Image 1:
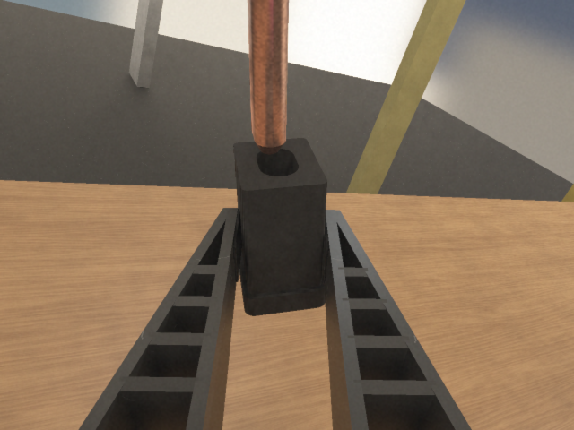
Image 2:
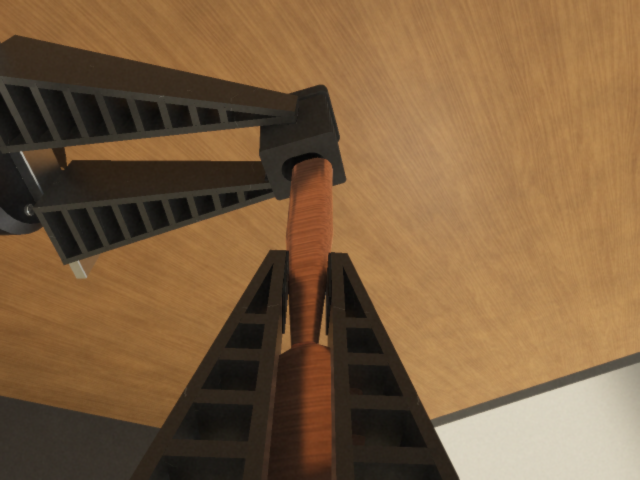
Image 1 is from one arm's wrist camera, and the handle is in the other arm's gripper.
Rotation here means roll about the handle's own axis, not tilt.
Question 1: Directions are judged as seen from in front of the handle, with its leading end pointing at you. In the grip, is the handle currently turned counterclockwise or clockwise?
clockwise
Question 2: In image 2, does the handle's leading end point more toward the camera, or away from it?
away
